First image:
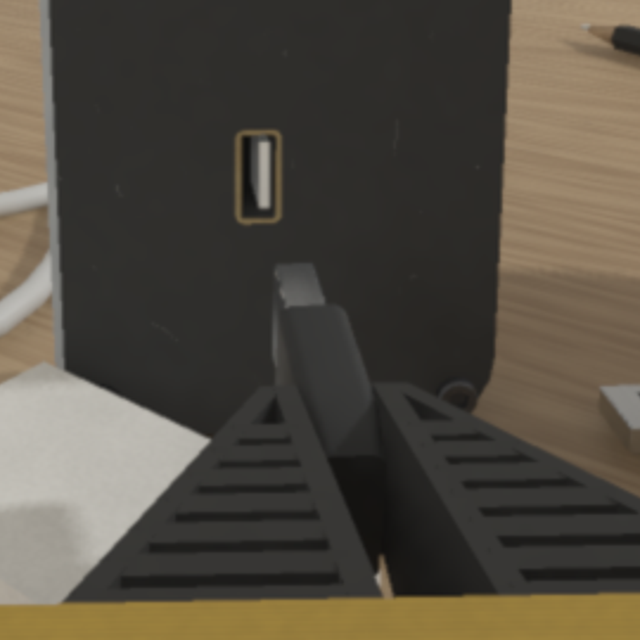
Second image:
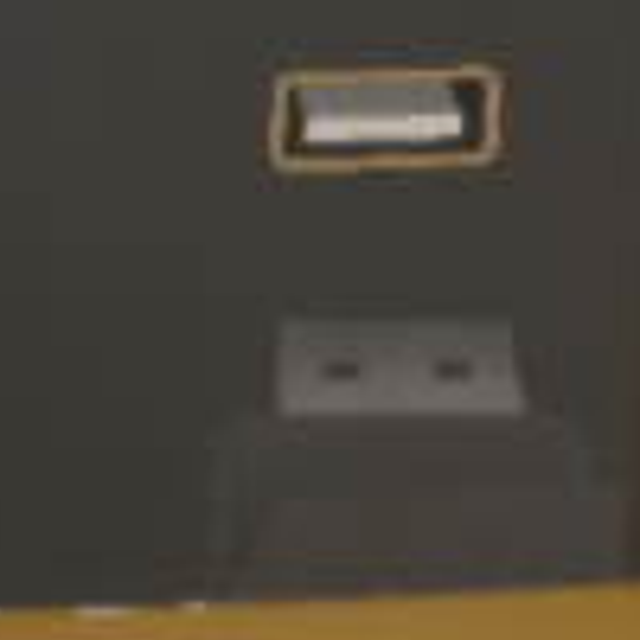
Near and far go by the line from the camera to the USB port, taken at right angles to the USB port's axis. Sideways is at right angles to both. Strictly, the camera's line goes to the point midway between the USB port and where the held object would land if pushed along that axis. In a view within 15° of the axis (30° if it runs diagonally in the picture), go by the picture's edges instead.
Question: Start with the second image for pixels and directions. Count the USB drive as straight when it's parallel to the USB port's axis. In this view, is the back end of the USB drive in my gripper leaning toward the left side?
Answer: Yes
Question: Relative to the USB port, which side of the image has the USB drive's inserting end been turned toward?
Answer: Right
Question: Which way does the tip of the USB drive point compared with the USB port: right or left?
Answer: Right
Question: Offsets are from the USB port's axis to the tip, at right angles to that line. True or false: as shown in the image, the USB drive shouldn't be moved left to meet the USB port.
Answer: True
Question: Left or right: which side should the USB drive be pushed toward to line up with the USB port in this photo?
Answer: right
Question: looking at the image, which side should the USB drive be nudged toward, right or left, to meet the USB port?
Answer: right
